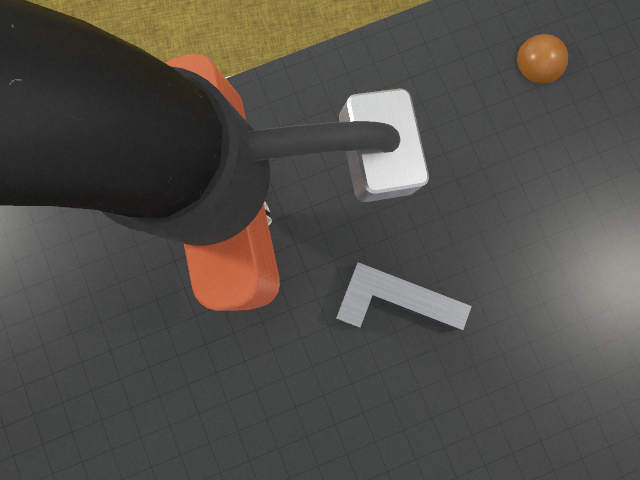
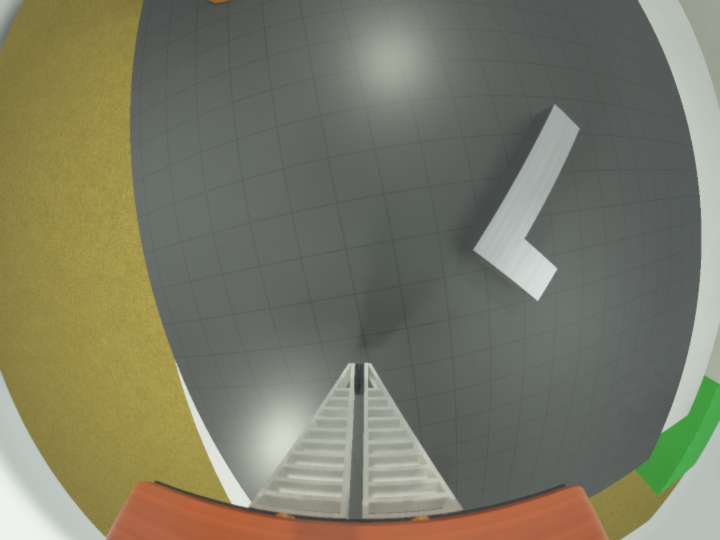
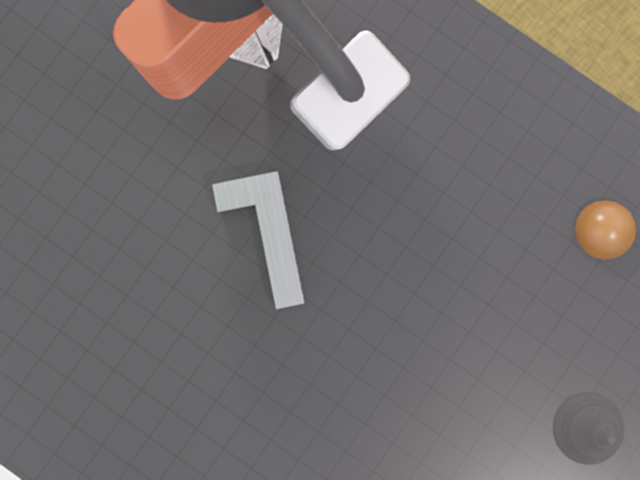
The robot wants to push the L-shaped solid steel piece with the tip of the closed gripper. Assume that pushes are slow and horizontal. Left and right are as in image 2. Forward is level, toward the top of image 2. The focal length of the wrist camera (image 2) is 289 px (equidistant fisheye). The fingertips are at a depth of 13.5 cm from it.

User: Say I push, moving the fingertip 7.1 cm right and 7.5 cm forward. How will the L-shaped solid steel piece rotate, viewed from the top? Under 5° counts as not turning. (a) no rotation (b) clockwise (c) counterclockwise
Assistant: a
